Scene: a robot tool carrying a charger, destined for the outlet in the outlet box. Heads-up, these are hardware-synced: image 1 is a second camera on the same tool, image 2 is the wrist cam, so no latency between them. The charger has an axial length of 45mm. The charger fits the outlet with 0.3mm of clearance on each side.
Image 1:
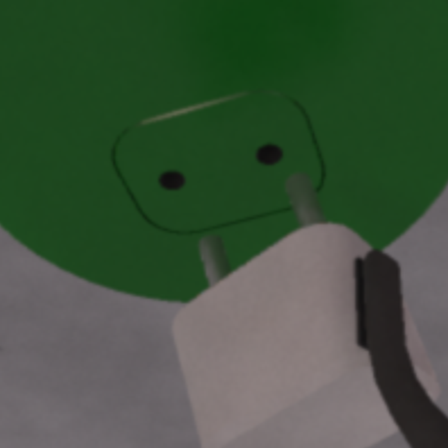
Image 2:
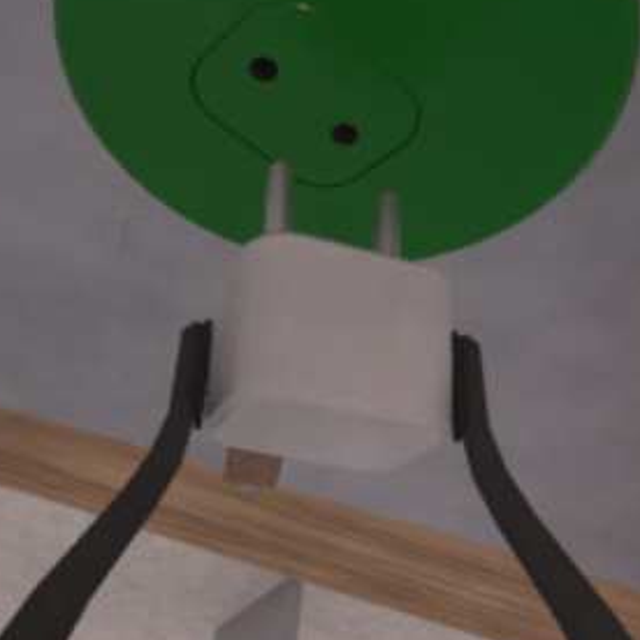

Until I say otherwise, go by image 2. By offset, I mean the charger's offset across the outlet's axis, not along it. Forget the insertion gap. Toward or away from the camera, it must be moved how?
Toward the camera

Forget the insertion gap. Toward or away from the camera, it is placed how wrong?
Too far away from the camera

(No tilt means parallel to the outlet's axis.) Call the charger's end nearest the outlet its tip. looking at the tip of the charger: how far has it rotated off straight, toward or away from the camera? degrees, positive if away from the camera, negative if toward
-10.9°

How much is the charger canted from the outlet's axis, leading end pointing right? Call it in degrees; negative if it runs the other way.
-5.0

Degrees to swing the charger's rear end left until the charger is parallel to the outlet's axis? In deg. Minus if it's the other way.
5.0

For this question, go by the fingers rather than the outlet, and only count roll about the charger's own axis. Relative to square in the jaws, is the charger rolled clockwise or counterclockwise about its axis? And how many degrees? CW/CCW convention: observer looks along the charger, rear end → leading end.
clockwise, 21.1 deg

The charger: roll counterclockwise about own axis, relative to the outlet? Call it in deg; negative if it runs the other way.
19.0

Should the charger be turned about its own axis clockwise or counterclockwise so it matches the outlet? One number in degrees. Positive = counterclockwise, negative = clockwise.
-19.0
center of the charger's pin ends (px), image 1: (252,211)
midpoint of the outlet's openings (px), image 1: (220,167)
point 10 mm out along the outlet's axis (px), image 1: (221,206)
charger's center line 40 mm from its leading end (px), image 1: (316,404)
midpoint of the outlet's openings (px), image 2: (305,103)
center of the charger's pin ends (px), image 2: (335,182)
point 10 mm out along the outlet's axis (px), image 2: (298,143)
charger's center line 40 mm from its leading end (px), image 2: (327,408)
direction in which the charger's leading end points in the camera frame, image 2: [0.06, -0.93, 0.37]
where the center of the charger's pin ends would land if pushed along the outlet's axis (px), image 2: (344,115)
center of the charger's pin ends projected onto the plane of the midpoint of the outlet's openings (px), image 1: (248,146)

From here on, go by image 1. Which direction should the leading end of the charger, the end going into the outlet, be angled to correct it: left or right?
right

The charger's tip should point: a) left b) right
b
